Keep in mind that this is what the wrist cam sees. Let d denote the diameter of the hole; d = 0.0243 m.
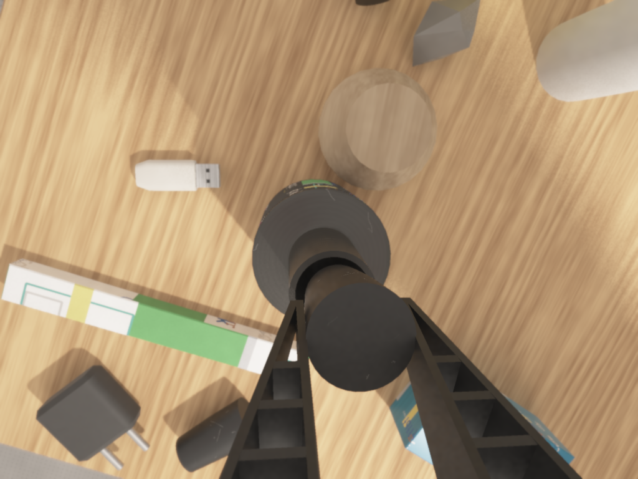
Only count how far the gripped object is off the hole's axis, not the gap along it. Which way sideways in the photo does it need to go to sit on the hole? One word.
left
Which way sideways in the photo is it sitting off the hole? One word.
right
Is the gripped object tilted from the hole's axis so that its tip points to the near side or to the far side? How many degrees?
far side, 5 degrees
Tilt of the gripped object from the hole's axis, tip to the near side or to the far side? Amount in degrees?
far side, 5 degrees
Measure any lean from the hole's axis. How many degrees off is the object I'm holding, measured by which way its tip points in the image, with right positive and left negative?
-3°
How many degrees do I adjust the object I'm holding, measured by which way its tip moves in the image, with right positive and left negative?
3°
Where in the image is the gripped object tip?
(337, 297)
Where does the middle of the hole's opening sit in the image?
(333, 293)
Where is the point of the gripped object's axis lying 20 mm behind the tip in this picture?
(347, 313)
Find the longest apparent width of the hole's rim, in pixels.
76 px
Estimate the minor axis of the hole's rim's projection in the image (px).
72 px
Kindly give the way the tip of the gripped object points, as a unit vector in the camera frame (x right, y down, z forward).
[-0.09, -0.09, 0.99]
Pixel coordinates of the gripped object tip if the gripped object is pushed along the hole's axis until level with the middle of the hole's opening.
(336, 294)
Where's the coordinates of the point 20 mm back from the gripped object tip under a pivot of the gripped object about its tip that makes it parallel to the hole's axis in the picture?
(345, 320)
